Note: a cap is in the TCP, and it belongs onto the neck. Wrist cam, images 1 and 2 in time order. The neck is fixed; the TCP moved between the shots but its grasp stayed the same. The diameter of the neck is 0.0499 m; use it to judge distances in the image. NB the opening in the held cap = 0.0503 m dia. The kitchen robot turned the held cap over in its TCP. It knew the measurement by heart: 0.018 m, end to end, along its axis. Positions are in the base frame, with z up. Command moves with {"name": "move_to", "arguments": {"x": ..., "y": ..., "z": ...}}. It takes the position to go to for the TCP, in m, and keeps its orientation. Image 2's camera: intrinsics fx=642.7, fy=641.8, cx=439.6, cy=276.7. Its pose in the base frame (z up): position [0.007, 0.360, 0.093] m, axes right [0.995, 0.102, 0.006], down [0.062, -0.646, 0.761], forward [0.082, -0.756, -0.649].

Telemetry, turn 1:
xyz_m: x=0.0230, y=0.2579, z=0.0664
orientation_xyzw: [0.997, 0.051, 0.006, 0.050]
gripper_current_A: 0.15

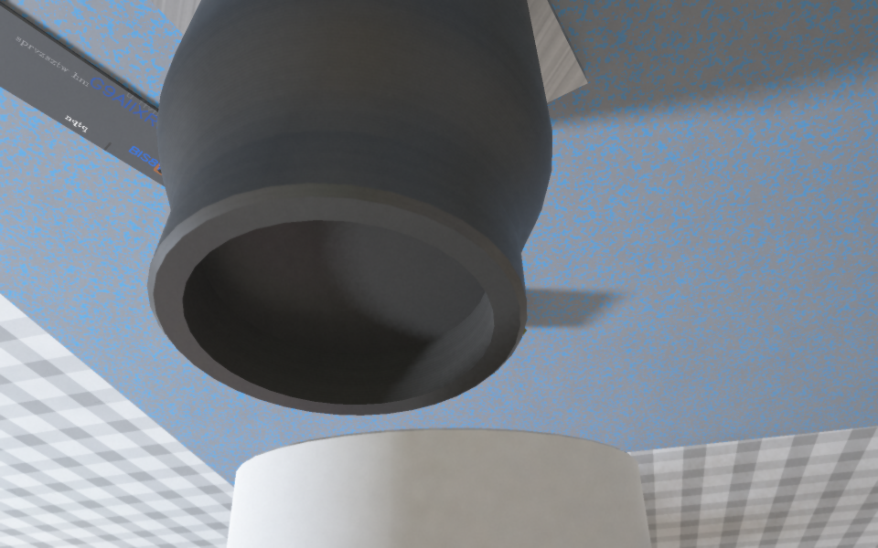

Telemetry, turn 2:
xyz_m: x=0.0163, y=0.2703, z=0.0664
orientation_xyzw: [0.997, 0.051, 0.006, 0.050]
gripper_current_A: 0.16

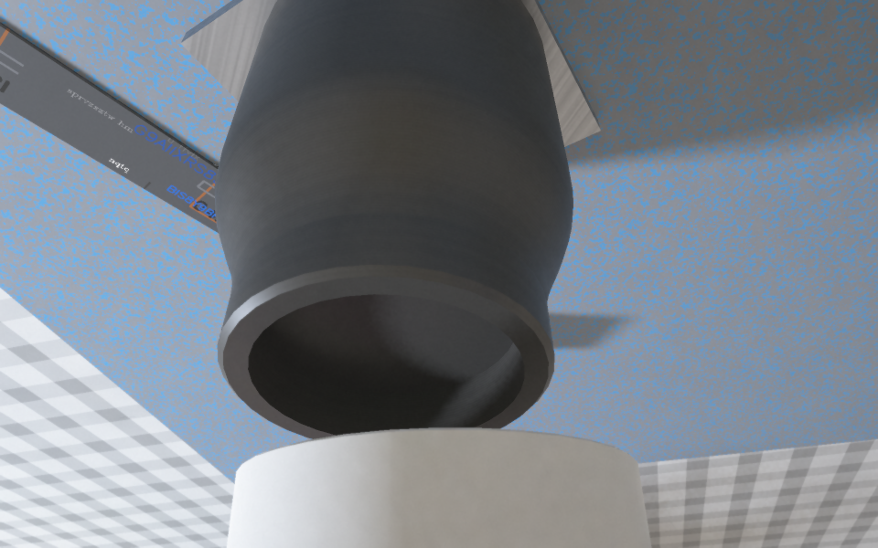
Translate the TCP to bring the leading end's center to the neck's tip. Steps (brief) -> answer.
Now at x=0.0163, y=0.2703, z=0.0664
Move by x=-0.0079, y=0.0041, z=-0.0134
x: 0.0163 - 0.0079 = 0.0084
y: 0.2703 + 0.0041 = 0.2744
z: 0.0664 - 0.0134 = 0.0530
Answer: {"name": "move_to", "arguments": {"x": 0.0084, "y": 0.2744, "z": 0.0530}}

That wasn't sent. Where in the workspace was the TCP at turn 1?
x=0.0230, y=0.2579, z=0.0664
